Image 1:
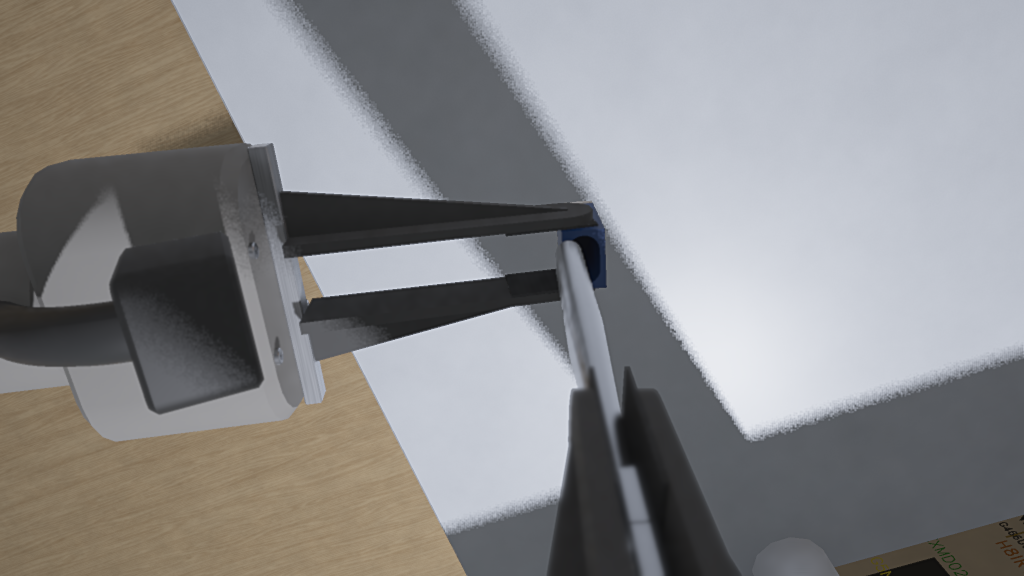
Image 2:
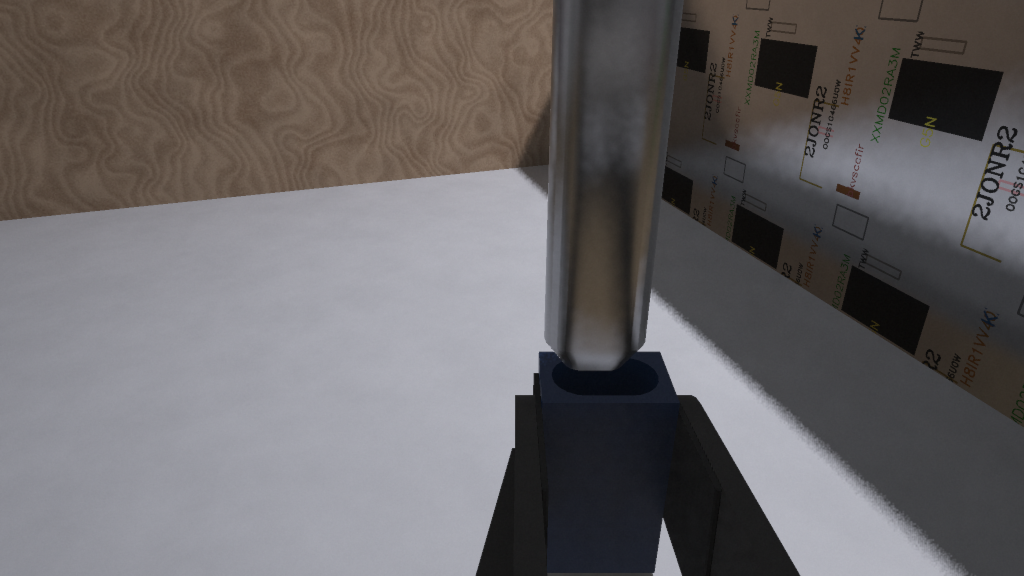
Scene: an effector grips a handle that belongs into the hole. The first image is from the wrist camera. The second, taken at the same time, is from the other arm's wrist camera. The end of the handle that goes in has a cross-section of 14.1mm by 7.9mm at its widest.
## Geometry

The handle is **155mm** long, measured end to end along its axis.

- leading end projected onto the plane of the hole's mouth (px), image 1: x=566, y=252
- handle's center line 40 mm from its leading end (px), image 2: x=613, y=66

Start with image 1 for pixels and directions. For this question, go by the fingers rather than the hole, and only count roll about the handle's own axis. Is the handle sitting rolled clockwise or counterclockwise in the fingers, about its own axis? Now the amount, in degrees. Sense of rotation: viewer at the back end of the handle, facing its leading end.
counterclockwise, 4°
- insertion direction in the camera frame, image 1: [0.01, -0.35, 0.94]

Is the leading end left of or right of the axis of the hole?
left

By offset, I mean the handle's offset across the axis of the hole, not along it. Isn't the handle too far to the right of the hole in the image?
No
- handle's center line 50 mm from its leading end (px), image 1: x=582, y=324
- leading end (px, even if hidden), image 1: x=568, y=259
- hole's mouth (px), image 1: x=584, y=260
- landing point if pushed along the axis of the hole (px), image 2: x=590, y=397
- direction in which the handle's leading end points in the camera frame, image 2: [0.00, 0.89, 0.45]
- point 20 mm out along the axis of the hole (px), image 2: x=614, y=257

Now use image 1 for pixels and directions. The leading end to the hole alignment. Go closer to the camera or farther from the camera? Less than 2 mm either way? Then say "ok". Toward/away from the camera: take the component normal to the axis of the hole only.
farther

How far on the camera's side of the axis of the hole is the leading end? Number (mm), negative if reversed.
3.9

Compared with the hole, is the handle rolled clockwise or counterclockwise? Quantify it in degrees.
0°
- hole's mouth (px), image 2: x=604, y=375
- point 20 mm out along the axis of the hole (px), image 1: x=590, y=281
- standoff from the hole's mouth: 6.4 mm
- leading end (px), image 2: x=592, y=361

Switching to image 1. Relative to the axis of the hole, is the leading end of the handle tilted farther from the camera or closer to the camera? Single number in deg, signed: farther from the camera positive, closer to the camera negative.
0
